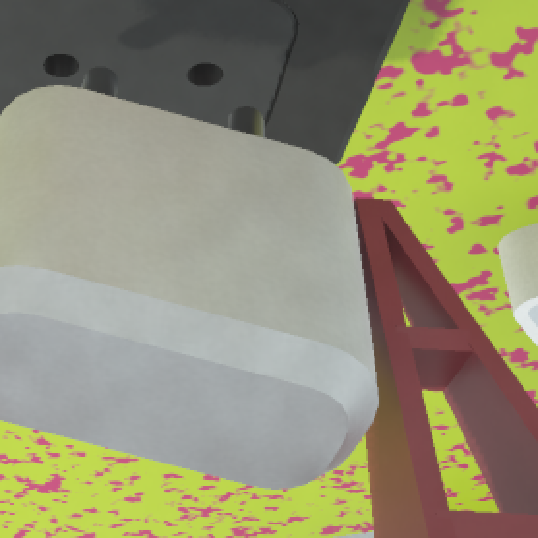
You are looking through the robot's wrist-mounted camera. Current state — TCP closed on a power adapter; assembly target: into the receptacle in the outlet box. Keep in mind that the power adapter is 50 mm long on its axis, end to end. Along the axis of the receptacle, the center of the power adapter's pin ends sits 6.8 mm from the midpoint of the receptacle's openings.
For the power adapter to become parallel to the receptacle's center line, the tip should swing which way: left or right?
Left
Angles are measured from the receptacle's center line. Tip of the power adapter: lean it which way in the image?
Left
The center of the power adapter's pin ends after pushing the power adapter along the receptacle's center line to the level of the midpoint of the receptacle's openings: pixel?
(172, 58)
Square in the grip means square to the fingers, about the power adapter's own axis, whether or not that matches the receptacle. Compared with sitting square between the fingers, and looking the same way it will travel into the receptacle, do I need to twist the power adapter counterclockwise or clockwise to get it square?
counterclockwise
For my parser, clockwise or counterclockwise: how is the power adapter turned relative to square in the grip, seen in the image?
clockwise
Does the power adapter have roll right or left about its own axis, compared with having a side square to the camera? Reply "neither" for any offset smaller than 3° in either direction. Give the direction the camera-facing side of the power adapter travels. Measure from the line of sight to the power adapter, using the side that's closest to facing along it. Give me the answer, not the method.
Right
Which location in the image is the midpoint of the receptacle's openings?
(133, 70)
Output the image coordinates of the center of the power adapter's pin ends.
(173, 98)
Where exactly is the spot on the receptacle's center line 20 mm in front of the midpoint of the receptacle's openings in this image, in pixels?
(133, 196)
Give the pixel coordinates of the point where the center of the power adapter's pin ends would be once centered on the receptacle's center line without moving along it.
(133, 110)
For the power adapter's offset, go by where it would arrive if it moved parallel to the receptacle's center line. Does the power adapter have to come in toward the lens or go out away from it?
out
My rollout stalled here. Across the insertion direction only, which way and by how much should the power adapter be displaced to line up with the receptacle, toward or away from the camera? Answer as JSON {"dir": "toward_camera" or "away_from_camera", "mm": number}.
{"dir": "away_from_camera", "mm": 2.3}
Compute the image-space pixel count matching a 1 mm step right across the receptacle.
7.6
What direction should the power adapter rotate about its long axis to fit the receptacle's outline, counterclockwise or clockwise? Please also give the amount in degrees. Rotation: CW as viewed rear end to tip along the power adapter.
Counterclockwise, 9.2°
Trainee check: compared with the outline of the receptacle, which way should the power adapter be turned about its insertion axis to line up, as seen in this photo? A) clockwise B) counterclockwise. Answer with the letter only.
B
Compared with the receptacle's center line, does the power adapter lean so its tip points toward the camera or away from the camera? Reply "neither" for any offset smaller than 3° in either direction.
Away
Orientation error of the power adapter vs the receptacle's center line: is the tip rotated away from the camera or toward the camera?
Away
